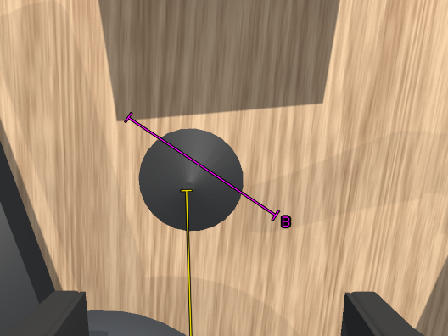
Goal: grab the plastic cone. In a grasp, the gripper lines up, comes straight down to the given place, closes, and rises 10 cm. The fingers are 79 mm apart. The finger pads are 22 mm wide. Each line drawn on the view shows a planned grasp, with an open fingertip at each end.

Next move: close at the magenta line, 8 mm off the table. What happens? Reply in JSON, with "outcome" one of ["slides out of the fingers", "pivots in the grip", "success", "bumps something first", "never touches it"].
{"outcome": "slides out of the fingers"}
